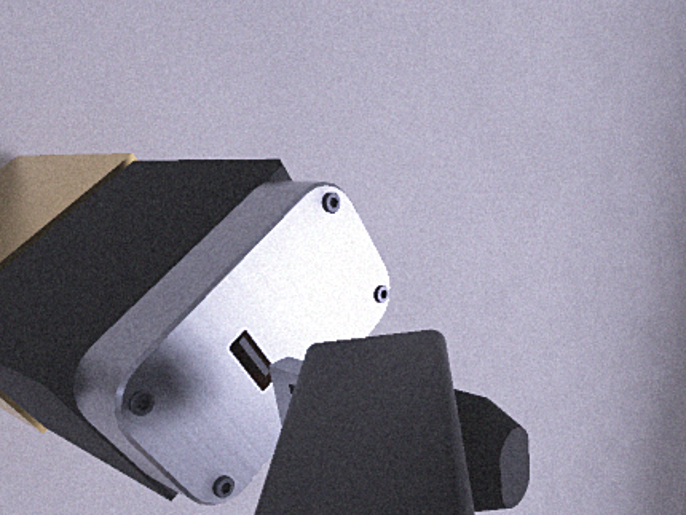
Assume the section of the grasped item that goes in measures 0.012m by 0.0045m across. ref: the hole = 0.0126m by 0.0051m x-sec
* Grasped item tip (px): [284, 390]
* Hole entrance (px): [254, 361]
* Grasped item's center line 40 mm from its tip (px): [469, 452]
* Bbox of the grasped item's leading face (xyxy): [267, 355, 299, 426]
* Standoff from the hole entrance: 10 mm
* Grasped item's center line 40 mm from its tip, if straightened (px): [467, 451]
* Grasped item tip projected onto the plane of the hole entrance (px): [248, 379]
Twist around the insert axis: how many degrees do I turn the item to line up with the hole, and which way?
25°, counterclockwise
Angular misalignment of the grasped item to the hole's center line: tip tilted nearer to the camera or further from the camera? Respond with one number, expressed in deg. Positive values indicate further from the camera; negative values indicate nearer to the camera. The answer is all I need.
-1
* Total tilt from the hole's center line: 1°
